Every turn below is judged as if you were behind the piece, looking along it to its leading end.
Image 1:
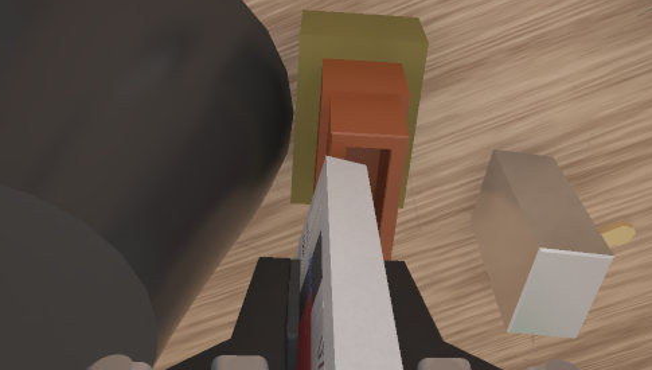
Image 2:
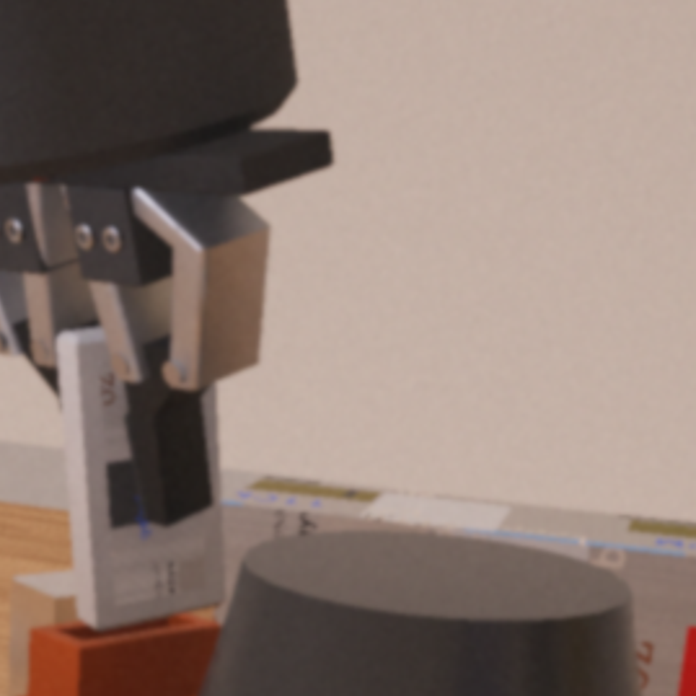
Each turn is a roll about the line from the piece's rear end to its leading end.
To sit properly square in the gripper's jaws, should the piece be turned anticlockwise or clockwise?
anticlockwise

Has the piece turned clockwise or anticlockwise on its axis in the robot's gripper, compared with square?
clockwise
